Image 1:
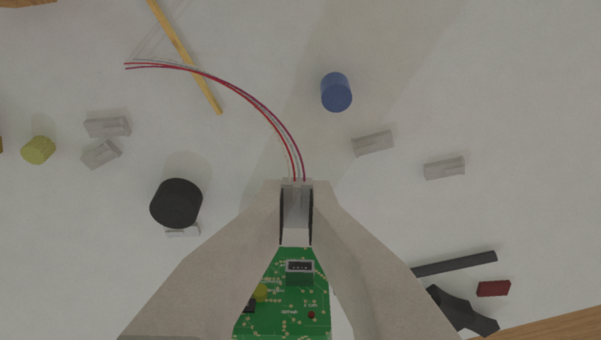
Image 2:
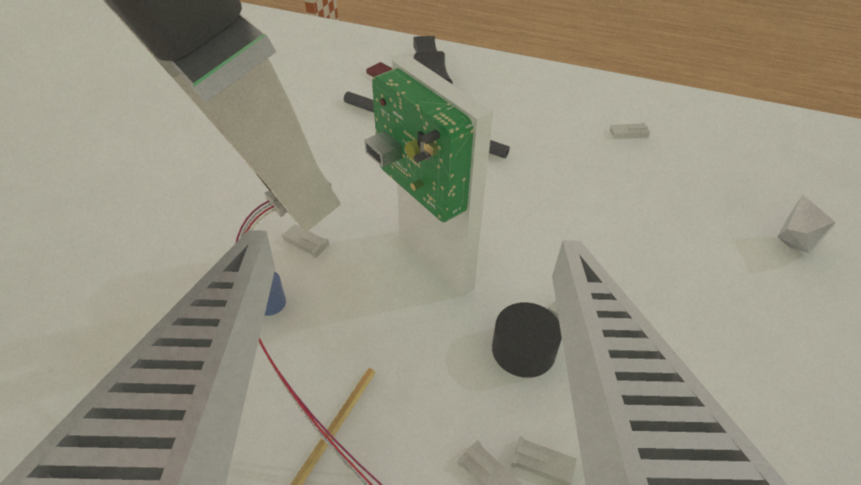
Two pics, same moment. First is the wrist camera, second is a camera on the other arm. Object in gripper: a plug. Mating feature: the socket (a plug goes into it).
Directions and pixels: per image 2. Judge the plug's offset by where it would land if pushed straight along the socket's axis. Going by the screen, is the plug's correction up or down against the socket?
The correction is up on the screen.
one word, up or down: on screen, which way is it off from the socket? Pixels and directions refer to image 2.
down
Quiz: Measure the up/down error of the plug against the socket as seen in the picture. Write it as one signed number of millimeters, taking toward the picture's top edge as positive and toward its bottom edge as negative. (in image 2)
-2.2 mm
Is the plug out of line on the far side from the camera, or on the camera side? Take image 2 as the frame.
On the camera side, 1.5 mm.
